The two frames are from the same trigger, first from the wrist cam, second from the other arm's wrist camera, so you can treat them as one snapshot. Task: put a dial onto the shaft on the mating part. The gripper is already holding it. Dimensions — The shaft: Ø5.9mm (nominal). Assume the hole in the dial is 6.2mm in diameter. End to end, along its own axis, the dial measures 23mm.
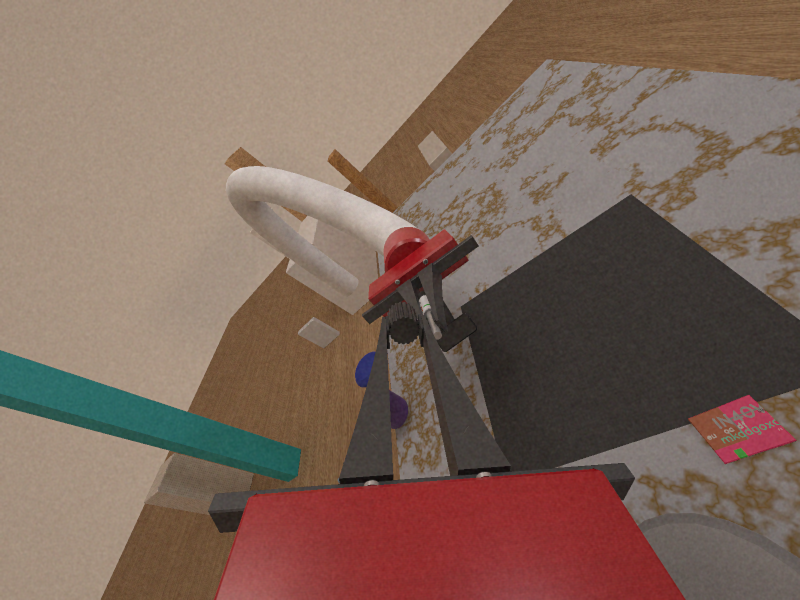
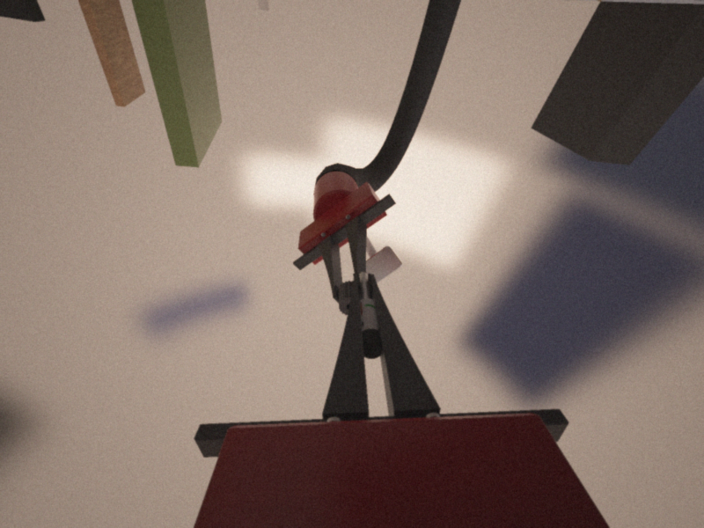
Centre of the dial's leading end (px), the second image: (350, 306)
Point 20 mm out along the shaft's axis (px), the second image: (361, 261)
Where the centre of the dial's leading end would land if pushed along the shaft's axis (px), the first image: (401, 314)
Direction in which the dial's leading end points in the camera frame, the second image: [0.02, 0.50, -0.87]
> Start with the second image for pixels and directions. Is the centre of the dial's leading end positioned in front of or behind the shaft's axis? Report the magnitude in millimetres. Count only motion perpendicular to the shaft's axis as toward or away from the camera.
Behind, 27.1 mm
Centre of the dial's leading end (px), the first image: (401, 314)
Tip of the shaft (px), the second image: (363, 275)
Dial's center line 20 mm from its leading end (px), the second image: (350, 291)
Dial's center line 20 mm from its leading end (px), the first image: (404, 328)
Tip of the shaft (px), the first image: (437, 335)
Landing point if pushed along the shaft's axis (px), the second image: (350, 307)
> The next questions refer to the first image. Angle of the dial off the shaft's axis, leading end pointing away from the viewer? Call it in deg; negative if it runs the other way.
0
